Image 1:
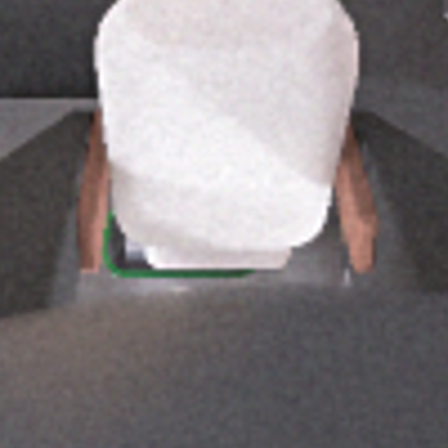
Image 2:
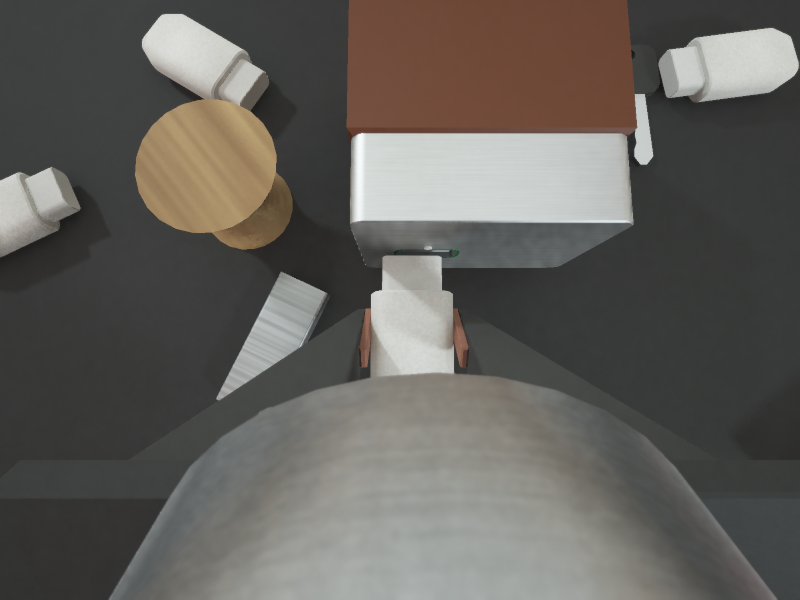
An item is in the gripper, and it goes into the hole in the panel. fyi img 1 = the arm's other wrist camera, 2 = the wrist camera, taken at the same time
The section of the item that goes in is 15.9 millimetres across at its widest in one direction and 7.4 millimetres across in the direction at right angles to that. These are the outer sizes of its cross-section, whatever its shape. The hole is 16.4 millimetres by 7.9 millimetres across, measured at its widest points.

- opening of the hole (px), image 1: [181, 239]
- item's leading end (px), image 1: [217, 239]
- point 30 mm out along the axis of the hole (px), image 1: [180, 95]
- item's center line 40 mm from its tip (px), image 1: [228, 26]
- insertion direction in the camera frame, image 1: [0.00, 0.55, 0.84]
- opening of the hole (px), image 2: [426, 253]
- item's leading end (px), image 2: [411, 258]
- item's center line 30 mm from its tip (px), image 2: [412, 369]
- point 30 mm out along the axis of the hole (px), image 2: [427, 364]
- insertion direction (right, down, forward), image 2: [0.00, -0.99, 0.13]
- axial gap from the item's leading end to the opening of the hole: 1.5 mm
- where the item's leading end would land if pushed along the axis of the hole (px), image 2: [411, 253]
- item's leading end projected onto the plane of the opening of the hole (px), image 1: [217, 244]
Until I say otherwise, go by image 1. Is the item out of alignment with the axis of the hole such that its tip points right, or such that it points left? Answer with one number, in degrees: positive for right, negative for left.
0
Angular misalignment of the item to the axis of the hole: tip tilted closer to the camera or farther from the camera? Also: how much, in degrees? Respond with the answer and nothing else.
0°
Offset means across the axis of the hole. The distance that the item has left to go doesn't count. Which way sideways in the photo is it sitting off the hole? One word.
right
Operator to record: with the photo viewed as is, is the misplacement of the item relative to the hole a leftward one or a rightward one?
Rightward
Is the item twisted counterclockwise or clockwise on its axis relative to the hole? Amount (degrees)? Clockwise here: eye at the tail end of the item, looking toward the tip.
0°
